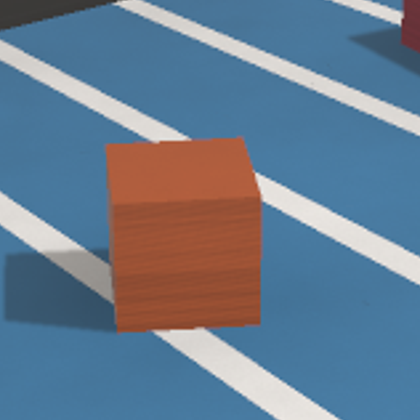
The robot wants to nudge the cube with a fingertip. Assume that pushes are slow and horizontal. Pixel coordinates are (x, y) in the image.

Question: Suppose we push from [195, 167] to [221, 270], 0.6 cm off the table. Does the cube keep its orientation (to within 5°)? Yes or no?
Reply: No
